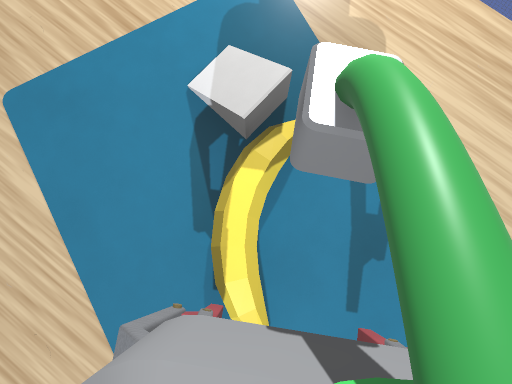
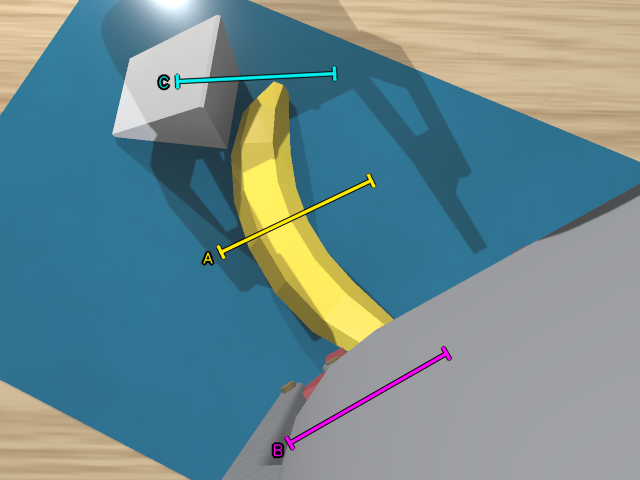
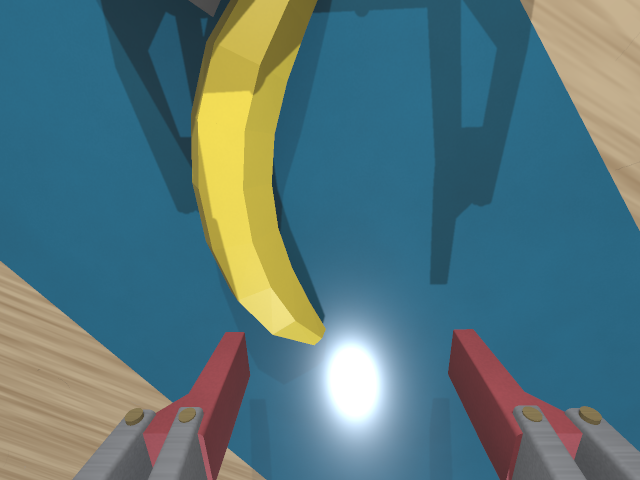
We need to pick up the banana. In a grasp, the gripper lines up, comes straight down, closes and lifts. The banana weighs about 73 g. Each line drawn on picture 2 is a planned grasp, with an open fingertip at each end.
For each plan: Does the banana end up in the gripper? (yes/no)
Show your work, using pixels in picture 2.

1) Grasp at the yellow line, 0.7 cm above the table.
Open fingertips: (221, 252) and (371, 180)
Way in: clear.
The fingers overlap it by 1.9 cm from their tips.
Width at the pads: 3.1 cm
Once gripped, the pads press on it head-on.
Weight: about 73 g
Center of mass: (294, 228), 0.9 cm horizontally from the middle of where it's gripped
The pads can hold that.
Answer: yes
